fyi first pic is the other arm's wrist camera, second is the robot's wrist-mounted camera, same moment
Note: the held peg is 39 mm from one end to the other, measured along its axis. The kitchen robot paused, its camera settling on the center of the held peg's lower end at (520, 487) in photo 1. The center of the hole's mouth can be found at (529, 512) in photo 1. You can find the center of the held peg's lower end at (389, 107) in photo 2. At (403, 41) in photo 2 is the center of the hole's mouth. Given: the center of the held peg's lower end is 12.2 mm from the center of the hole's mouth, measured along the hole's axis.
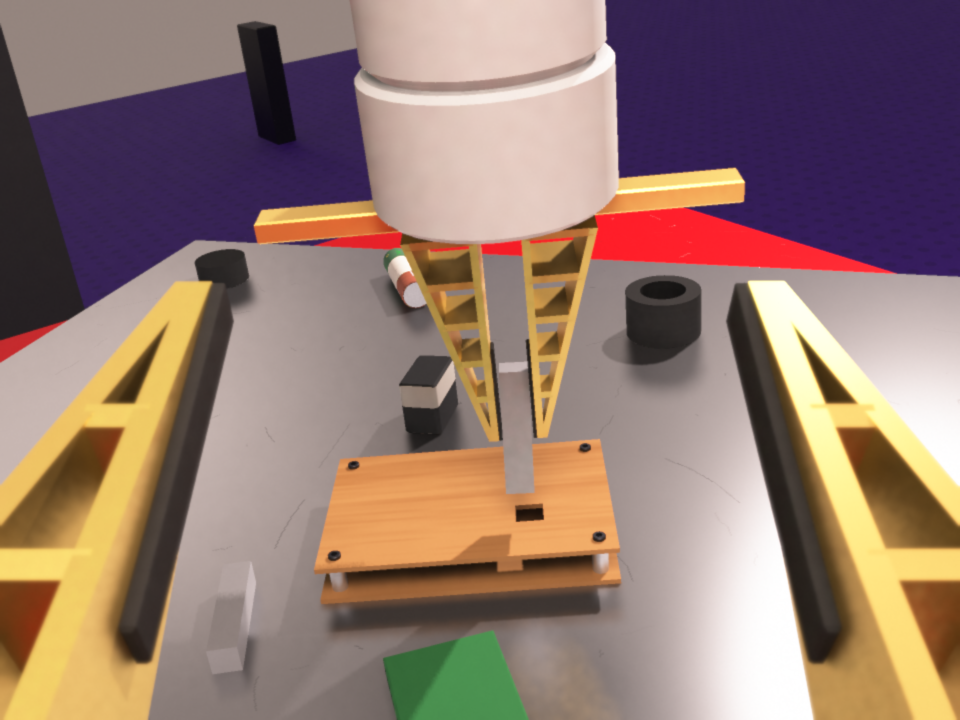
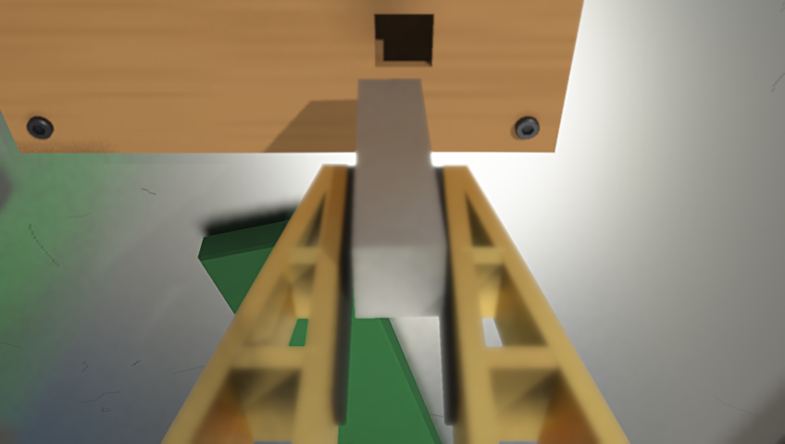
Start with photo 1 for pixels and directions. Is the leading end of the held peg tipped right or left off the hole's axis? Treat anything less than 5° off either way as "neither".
neither
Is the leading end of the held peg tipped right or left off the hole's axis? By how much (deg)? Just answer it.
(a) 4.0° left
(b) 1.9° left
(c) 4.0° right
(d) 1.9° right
b
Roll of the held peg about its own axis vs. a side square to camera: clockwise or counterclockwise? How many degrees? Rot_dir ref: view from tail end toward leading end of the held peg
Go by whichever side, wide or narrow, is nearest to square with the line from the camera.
Clockwise, 0.4°
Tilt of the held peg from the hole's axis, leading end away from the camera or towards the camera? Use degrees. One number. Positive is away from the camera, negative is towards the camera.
-8.3
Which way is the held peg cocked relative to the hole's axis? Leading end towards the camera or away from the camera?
Towards
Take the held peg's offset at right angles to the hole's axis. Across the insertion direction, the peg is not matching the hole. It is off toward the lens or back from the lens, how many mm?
Toward the lens, 3.6 mm.
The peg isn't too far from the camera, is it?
No, it isn't.
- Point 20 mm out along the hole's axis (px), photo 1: (524, 458)
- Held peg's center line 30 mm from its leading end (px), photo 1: (515, 394)
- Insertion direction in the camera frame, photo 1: [0.09, 0.89, 0.45]
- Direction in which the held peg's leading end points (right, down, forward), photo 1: [0.06, 0.95, 0.32]
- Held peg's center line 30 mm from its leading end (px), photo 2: (396, 230)
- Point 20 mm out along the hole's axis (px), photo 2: (405, 117)
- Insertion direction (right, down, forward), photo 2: [0.00, -0.67, 0.74]
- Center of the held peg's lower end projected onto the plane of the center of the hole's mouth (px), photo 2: (390, 62)
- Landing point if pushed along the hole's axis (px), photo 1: (523, 520)
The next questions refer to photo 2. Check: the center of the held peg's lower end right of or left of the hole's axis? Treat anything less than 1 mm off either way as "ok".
Left
